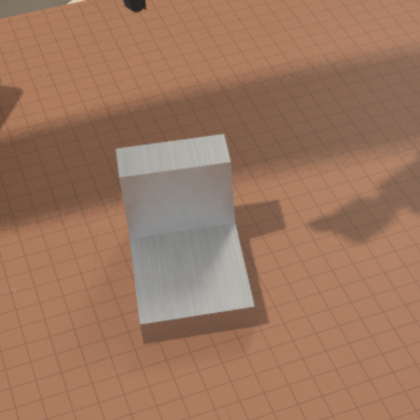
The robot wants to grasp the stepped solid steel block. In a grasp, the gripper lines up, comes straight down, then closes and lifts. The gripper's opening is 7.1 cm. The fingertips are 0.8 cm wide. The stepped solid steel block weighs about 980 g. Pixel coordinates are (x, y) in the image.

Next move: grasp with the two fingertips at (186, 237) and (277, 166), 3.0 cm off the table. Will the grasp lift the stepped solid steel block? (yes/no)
no
